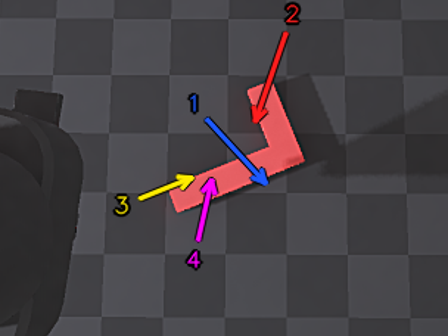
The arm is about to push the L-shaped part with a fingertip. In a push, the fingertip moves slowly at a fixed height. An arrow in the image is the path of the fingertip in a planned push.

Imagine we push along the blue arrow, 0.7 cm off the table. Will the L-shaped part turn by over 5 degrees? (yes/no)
yes
